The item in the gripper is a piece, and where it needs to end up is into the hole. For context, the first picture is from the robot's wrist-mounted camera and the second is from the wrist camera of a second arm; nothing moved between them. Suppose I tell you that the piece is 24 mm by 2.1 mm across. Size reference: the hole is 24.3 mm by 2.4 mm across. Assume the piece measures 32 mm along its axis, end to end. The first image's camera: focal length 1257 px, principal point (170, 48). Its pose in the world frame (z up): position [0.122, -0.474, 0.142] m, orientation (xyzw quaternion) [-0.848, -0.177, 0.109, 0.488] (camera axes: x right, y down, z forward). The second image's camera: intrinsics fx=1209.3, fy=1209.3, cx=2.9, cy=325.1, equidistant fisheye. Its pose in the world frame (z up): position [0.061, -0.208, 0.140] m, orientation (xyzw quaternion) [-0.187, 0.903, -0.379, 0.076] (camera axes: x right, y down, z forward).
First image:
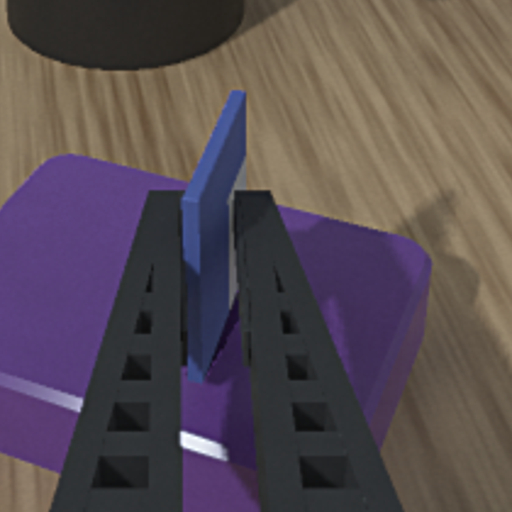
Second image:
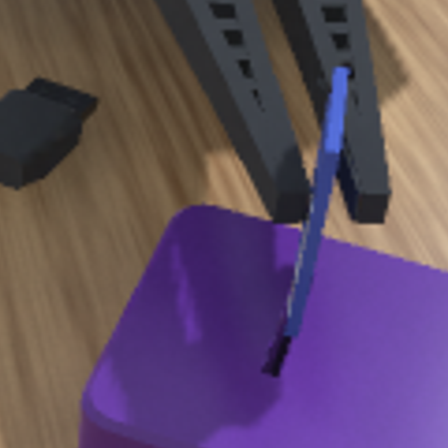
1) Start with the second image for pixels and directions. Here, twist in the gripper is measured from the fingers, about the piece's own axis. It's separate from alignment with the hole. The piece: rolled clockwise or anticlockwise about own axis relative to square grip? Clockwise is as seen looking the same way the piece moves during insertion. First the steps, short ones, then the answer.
Across its leading end, its midline runs from (292, 285) to (305, 288)
Square in the fingers, that would run from (292, 287) to (305, 287)
So it's rolled about 17° clockwise
=> clockwise
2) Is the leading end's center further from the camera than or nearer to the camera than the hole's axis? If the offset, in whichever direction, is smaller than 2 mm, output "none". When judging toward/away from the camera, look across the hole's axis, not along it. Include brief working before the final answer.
The second image: leading end at (298, 287), hole at (289, 320)
The first image: leading end at (218, 320), hole at (227, 321)
Let g be the gap along the axis, d the offset away from the second image's camera, and s the offset to the right in the second image
s ≈ 0.2 mm
In the second image it looks 5.2 mm out along the axis: 0.74 g + 0.68 d = 5.2
In the first image it looks 0.0 mm out along the axis: 0.74 g - 0.64 d + 0.19 s = 0.0
Solving: g = 3.4 mm, d = 4.0 mm
=> further
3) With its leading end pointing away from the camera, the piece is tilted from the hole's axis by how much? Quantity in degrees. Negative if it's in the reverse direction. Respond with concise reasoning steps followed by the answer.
Leading end at (298, 287)
30 mm back along its center line: (335, 119)
If it were straight, that would be at (333, 125)
The difference has a component of 6.5 px further from the camera
At about 3.96 px/mm, that's 6.5 / 3.96 = 1.6 mm
Its back end leans asin(1.6 / 30) = 3° that way, so its leading end points nearer to the camera
=> -3
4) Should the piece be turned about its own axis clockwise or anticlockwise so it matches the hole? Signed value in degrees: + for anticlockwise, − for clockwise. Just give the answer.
-7
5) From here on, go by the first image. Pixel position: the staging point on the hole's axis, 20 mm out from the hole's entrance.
(229, 211)
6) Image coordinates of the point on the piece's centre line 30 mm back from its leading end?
(216, 153)
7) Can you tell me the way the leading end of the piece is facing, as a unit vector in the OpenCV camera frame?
[0.03, 0.84, 0.54]
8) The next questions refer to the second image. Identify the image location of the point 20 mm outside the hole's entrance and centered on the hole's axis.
(312, 218)
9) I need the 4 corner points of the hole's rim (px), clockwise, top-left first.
(299, 268), (314, 273), (278, 376), (262, 371)
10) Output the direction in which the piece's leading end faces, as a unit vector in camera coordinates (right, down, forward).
[-0.02, 0.75, 0.66]
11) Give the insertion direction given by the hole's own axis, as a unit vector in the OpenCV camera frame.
[0.00, 0.71, 0.70]
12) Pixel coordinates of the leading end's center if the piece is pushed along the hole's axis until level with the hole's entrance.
(294, 303)
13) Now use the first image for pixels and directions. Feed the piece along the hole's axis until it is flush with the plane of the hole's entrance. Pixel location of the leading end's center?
(218, 338)
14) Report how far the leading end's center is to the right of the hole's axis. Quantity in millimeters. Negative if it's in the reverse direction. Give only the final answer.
-1.3
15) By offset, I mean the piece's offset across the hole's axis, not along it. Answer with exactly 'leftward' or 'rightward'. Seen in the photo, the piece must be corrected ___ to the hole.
rightward
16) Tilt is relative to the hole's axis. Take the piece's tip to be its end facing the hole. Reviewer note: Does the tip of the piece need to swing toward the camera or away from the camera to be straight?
The tip needs to swing 3° toward the camera.
